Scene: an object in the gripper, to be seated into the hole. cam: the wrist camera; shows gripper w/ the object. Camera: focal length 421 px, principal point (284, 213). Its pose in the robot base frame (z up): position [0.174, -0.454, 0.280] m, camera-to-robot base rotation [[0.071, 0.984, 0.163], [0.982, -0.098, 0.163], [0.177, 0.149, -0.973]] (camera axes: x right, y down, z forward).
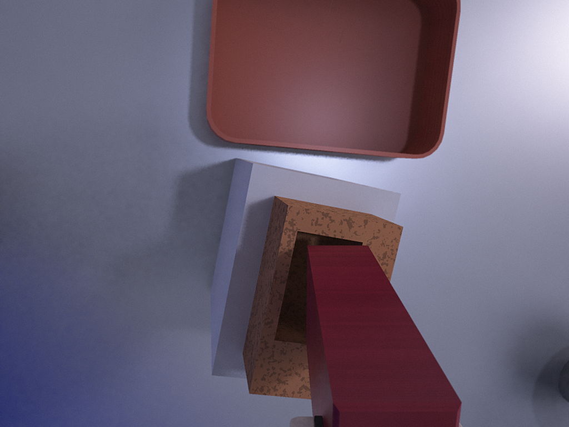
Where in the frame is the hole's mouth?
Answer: (318, 291)
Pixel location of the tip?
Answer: (335, 293)
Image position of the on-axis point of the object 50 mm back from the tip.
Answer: (360, 383)
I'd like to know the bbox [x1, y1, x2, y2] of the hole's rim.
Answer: [274, 230, 362, 348]
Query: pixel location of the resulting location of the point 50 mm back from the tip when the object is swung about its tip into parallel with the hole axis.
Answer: (397, 363)
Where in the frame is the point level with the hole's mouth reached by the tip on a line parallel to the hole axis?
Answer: (332, 290)
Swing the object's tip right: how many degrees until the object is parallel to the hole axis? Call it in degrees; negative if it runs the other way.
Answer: -10.1
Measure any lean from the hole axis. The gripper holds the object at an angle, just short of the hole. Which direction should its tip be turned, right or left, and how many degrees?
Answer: Left, 10.1 degrees
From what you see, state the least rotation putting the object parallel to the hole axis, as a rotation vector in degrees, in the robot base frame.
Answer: [-11, -5, 0]
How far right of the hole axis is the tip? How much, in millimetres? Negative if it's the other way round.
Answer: +5
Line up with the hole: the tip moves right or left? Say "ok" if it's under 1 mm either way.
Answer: left
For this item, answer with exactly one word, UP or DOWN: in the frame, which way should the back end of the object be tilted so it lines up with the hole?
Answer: UP
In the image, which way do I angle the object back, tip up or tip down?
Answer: Tip down
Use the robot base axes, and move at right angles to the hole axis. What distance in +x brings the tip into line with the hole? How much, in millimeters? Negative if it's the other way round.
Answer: 0
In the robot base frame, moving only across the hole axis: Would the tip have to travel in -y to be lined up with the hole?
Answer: yes
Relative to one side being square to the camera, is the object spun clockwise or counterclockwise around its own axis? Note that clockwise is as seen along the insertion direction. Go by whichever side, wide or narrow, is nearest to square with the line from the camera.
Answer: clockwise
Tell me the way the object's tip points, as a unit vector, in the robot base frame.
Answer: [-0.09, 0.18, -0.98]
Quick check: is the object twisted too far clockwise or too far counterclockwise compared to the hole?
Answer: counterclockwise
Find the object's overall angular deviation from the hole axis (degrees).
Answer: 11.6°
